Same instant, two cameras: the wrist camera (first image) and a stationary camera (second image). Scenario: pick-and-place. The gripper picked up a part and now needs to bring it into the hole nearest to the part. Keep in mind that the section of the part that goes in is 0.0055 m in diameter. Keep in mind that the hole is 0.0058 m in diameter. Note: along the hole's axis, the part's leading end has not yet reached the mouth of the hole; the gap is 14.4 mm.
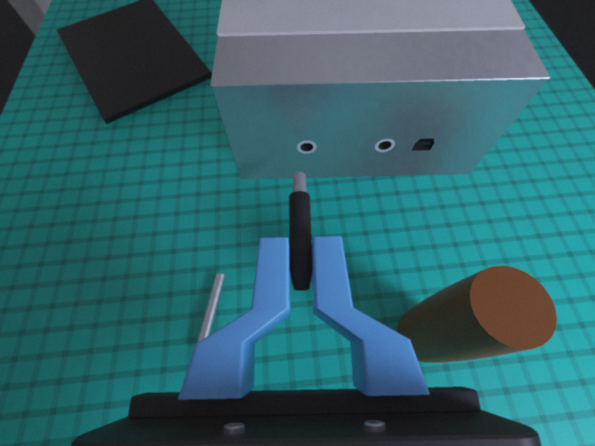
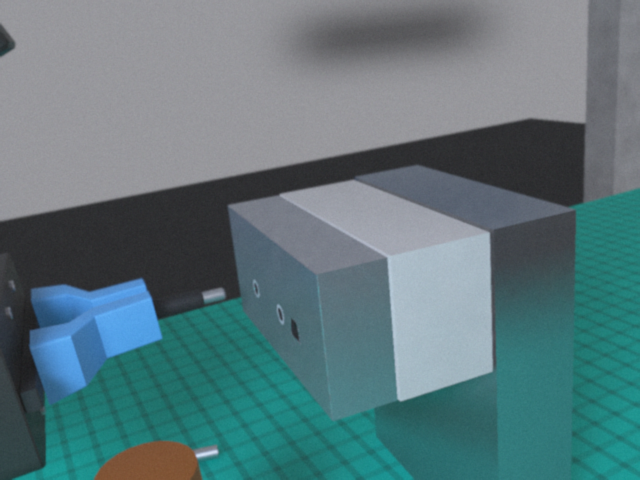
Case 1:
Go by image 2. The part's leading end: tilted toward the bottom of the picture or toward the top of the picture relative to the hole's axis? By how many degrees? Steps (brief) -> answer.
Leading end at [224, 293]
30 mm back along its center line: [159, 308]
If it were straight, that would be at [159, 308]
The difference has a component of 0.0 px toward the bottom of the picture
At about 2.23 px/mm, that's 0.0 / 2.23 = 0.0 mm
Its back end leans asin(0.0 / 30) = 0° that way
Final answer: 0°
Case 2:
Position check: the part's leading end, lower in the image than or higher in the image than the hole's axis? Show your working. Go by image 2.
Leading end at [224, 293], hole at [256, 288]
Gap along the axis ≈ 14.4 mm
Pushed straight in, it lands at [253, 286]
Its miss has a component of 3.0 px toward the top of the picture
Scale that way ≈ 2.14 px/mm
Offset = 3.0 / 2.14 = 1.4 mm
Final answer: Higher
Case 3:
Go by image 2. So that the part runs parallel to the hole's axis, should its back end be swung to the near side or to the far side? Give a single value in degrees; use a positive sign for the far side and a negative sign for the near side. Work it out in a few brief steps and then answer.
If it were straight, the part would be seen about 79° from end-on
It's seen about 79° from end-on
Its back end leans 79 - 79 = 0°
Final answer: 0
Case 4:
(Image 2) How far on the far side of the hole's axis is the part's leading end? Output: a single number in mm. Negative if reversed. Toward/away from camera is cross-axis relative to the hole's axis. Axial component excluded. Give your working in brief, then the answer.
Image 2: leading end at [224, 293], hole at [256, 288]
Image 1: leading end at [299, 174], hole at [306, 147]
Let g be the gap along the axis, d the offset away from image 2's camera, and s the offset downward in image 2
s ≈ -1.4 mm
In image 2 it looks 14.8 mm out along the axis: 0.97 g + 0.23 d = 14.8
In image 1 it looks -3.7 mm across the axis (right is positive): -0.94 d + 0.34 s = -3.7
Solving: g = 14.4 mm, d = 3.4 mm
Final answer: 3.4
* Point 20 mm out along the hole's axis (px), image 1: [308, 185]
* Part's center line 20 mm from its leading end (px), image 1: [299, 216]
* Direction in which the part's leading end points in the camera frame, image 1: [-0.02, -0.90, 0.44]
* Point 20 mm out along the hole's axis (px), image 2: [214, 298]
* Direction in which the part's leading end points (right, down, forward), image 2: [0.92, -0.20, 0.34]
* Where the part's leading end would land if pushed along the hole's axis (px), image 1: [298, 147]
